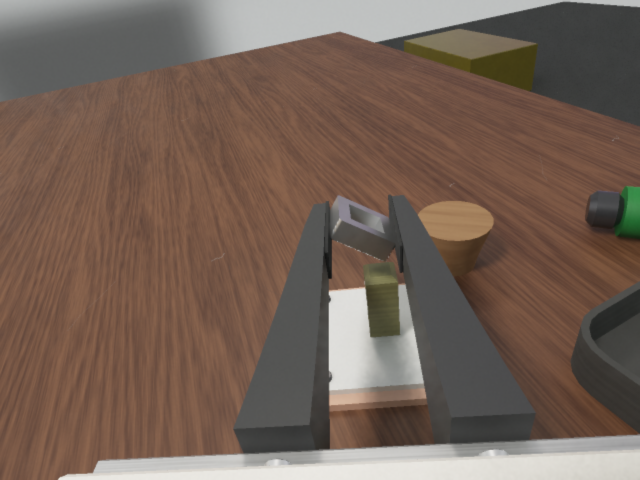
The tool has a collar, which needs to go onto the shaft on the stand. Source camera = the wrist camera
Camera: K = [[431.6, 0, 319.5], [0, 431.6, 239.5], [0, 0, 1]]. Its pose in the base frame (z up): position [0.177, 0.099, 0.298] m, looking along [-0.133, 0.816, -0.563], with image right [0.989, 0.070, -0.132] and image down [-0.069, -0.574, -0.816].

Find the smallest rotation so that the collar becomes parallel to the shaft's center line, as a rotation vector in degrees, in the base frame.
[9, -32, 0]
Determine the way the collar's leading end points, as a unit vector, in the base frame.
[-0.53, -0.15, -0.84]
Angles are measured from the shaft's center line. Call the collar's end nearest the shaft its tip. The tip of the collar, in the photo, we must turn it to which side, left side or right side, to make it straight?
right
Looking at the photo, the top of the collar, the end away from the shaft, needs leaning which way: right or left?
left
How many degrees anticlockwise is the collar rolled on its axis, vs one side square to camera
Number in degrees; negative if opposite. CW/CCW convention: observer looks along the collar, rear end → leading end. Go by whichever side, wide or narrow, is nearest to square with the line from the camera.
16
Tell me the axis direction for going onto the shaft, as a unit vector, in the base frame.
[0.00, 0.00, -1.00]
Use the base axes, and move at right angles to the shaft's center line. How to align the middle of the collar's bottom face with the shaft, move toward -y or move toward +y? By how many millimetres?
+y, 0.7 mm
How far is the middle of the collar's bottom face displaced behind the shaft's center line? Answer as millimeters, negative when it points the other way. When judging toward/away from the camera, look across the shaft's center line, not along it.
-0.5
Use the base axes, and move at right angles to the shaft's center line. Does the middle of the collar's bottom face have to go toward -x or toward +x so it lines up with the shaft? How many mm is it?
+x, 7.3 mm
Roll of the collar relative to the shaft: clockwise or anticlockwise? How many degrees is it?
clockwise, 1°
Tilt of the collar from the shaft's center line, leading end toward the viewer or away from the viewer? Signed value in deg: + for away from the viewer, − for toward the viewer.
-9
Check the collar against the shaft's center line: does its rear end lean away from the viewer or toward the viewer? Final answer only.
away
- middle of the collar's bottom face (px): [356, 236]
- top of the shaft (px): [379, 269]
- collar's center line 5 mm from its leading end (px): [362, 224]
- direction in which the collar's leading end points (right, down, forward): [-0.42, 0.80, 0.42]
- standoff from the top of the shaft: 15.8 mm
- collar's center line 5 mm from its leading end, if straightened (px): [354, 224]
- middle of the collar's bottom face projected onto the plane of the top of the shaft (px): [359, 271]
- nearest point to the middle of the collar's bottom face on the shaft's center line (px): [377, 233]
